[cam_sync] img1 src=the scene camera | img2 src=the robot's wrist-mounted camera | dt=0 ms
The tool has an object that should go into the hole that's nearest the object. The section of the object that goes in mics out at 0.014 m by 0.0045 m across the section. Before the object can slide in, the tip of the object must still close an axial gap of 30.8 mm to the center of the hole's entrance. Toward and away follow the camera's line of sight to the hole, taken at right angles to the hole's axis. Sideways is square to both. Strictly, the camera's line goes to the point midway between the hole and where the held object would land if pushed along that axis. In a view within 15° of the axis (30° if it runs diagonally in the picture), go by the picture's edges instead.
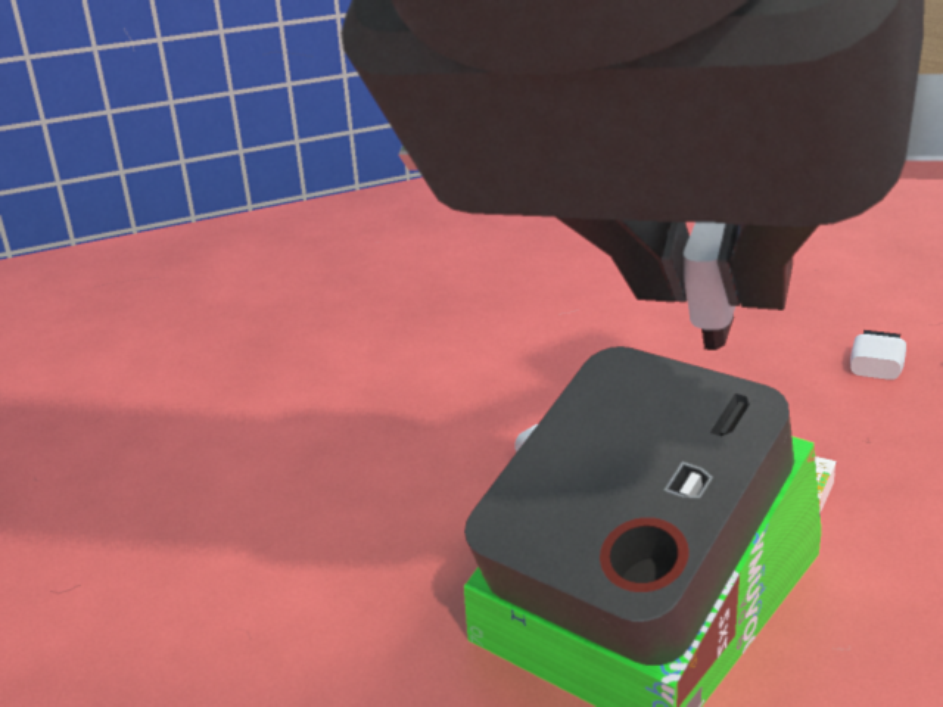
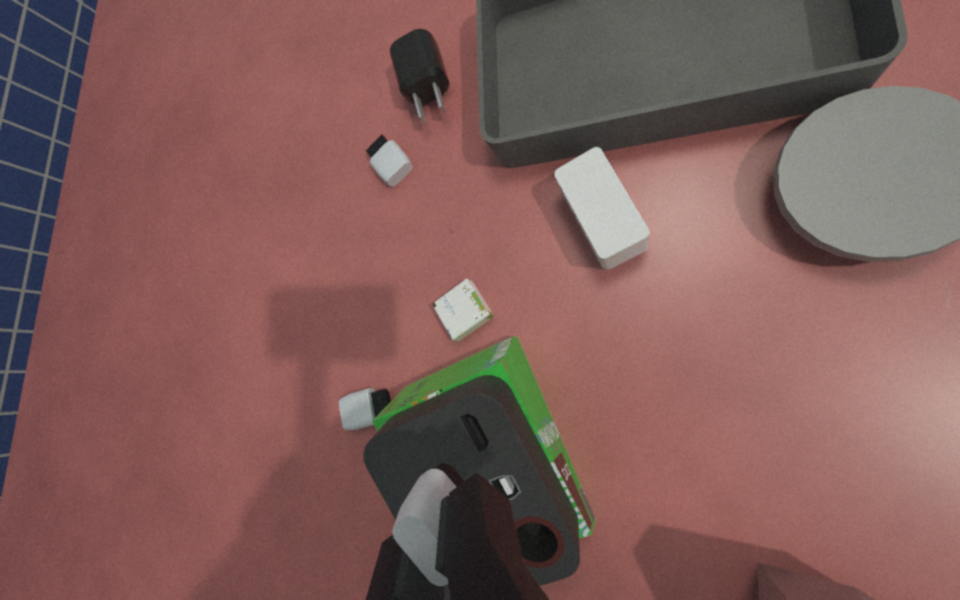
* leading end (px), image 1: (720, 331)
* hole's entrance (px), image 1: (731, 415)
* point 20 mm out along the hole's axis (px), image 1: (723, 361)
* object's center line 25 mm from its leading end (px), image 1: (710, 248)
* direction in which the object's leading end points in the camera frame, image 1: [0.24, 0.72, 0.65]
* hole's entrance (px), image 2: (475, 431)
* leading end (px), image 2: (456, 482)
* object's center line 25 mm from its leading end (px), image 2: (429, 540)
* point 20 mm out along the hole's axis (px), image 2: (462, 462)
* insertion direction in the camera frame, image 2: [0.19, -0.17, 0.97]
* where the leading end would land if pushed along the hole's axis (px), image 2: (477, 431)
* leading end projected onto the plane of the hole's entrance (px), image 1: (734, 416)

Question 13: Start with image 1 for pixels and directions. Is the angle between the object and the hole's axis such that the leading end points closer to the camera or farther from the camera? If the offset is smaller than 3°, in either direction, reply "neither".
neither

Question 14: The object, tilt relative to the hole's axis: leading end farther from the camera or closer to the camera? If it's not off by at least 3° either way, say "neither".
neither

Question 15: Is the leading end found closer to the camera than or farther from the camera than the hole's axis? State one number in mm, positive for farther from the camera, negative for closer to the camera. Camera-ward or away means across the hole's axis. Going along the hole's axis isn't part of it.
-0.6

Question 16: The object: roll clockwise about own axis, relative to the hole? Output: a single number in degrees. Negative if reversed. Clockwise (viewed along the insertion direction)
-14

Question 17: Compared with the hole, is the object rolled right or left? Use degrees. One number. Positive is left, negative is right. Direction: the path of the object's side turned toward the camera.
-14

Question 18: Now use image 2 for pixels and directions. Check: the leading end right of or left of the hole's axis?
right

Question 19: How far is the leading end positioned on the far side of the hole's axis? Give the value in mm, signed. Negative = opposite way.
-0.4
